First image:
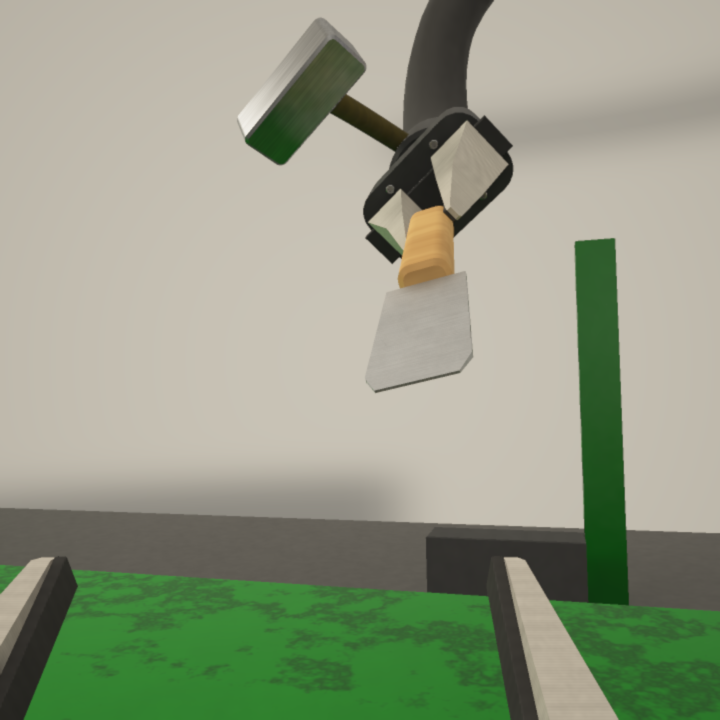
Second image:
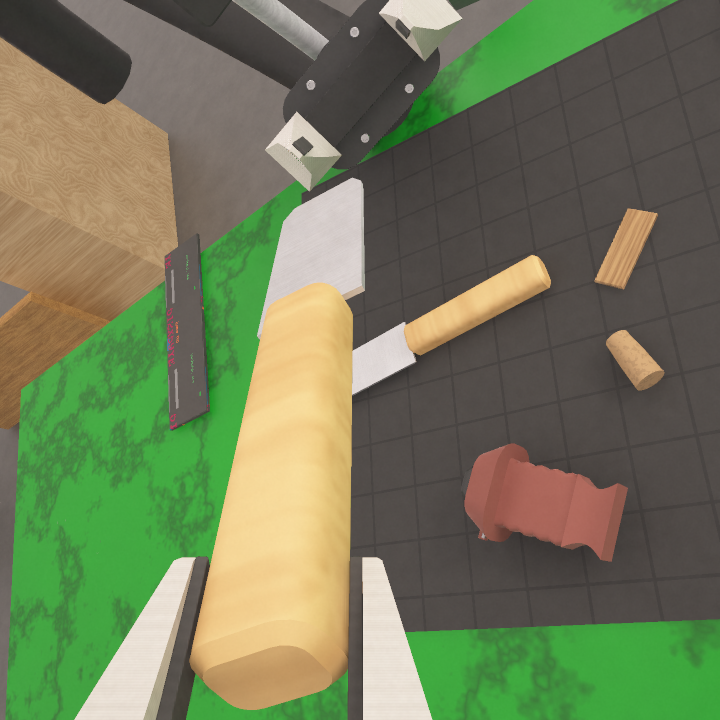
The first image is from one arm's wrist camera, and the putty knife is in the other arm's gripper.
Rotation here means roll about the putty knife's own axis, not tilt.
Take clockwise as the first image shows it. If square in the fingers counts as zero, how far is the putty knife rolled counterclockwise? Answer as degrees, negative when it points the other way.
-29

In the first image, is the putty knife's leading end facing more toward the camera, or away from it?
toward

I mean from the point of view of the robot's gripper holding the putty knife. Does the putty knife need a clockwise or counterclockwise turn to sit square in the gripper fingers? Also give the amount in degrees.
29° clockwise

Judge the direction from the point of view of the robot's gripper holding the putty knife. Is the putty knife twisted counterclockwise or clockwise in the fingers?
counterclockwise

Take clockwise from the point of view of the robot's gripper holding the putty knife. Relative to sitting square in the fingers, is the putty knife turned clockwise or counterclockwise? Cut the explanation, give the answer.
counterclockwise

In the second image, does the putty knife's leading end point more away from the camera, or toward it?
away
